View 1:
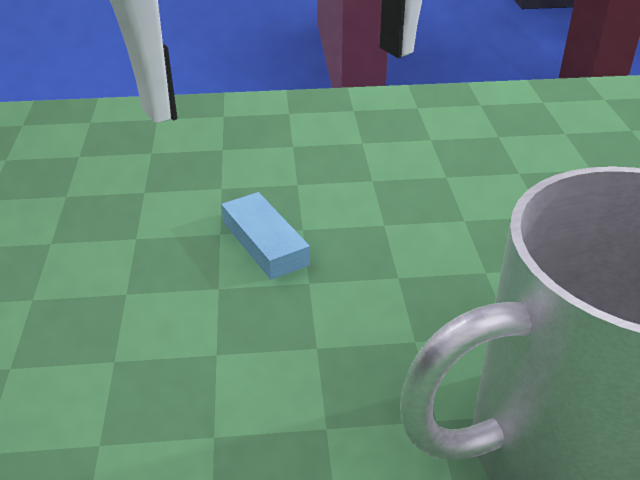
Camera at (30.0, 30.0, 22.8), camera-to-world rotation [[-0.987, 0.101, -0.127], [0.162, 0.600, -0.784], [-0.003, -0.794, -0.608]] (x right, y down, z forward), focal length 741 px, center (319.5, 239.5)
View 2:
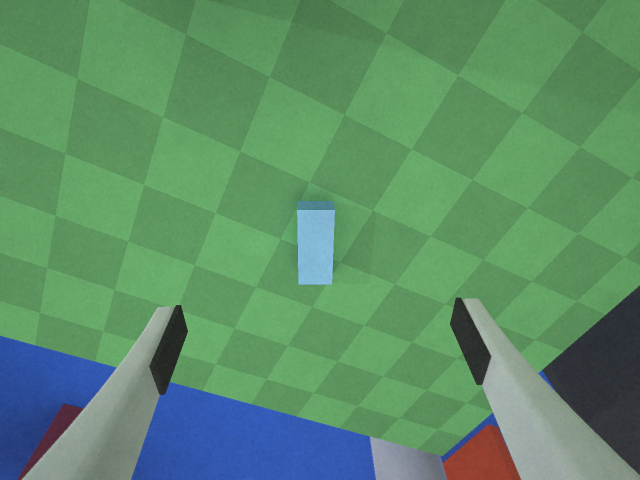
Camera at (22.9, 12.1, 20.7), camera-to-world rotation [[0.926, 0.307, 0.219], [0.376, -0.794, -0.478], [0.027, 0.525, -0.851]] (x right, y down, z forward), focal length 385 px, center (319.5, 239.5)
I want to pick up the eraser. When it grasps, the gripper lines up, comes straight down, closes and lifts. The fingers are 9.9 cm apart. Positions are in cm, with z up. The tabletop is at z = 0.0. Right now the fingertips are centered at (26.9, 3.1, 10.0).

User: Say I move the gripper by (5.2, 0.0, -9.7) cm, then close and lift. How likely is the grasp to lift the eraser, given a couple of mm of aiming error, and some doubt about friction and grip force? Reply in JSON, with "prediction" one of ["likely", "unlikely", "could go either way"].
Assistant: {"prediction": "unlikely"}
